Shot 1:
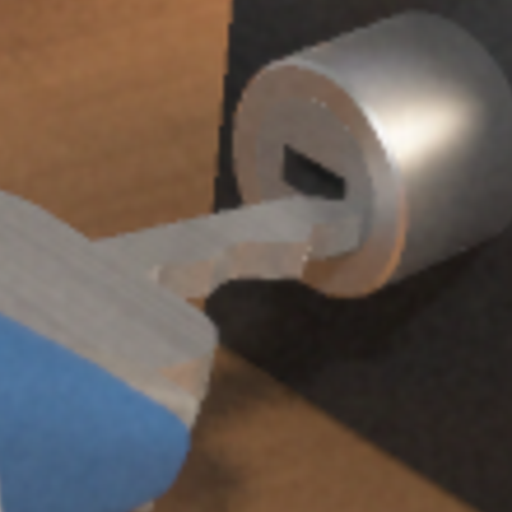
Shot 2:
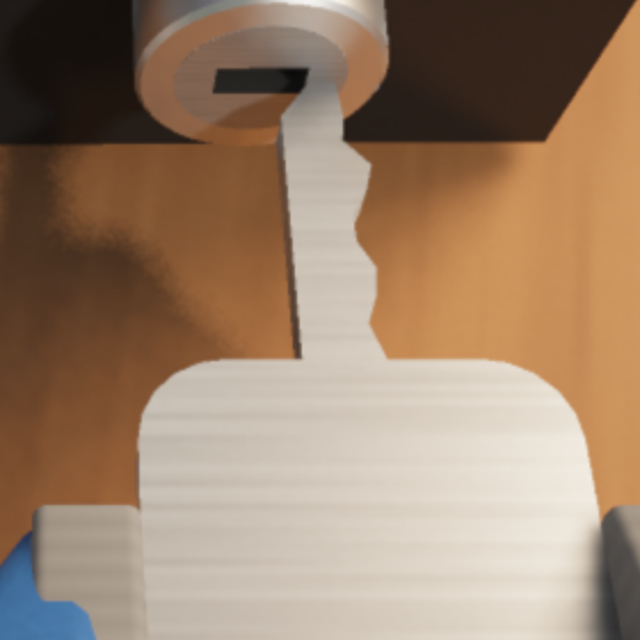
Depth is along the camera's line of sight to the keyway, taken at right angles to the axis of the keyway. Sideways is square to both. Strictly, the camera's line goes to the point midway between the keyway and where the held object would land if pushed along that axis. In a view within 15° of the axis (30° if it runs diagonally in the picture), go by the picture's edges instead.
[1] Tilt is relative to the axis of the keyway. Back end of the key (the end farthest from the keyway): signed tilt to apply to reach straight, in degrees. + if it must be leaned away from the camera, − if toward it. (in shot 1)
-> 5°

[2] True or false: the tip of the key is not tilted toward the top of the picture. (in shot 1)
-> True

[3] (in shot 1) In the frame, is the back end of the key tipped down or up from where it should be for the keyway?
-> up

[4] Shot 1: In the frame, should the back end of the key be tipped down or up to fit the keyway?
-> down

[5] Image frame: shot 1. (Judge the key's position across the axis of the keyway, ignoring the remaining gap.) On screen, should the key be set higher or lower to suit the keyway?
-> higher

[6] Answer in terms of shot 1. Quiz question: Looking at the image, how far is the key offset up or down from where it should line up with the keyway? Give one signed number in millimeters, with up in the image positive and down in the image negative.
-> -4 mm

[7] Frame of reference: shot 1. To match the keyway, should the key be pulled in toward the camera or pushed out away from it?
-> Pushed out
